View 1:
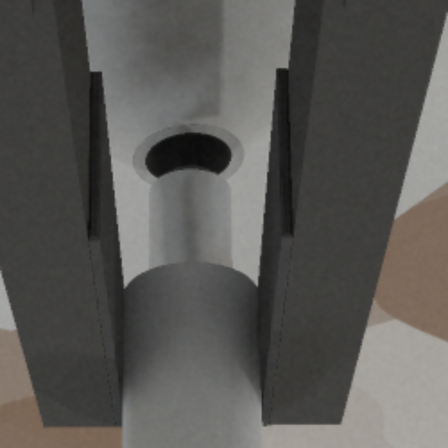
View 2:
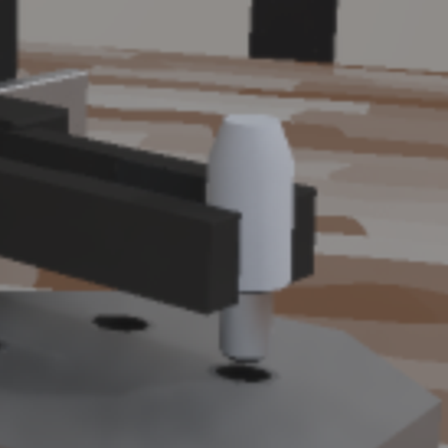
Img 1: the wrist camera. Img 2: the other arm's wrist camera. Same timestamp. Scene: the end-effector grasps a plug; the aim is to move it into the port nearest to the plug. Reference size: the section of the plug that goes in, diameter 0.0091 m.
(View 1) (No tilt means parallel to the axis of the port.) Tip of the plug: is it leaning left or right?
Right.
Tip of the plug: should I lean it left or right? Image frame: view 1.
Left.
